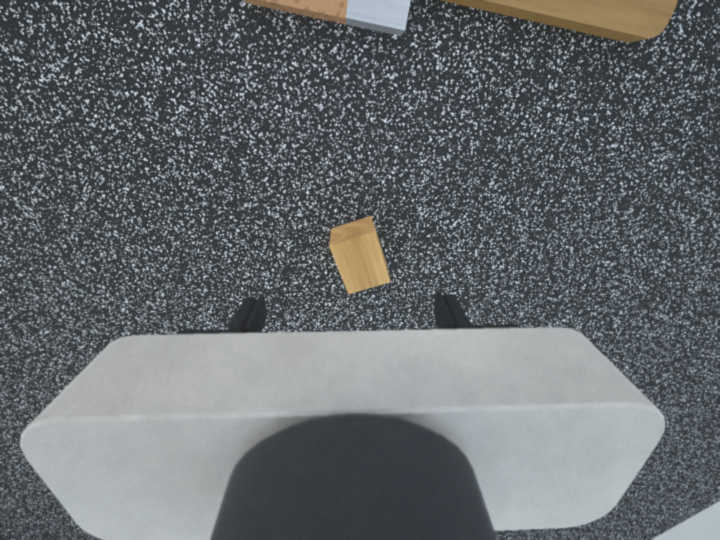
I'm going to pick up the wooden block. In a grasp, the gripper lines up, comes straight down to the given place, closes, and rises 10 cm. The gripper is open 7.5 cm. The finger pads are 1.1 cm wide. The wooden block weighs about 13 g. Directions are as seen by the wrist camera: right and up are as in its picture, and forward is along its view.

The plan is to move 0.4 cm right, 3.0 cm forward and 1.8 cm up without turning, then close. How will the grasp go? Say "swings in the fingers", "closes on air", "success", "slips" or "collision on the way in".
closes on air

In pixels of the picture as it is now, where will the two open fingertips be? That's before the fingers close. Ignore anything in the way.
(290, 265) and (428, 263)

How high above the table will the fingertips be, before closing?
2.9 cm
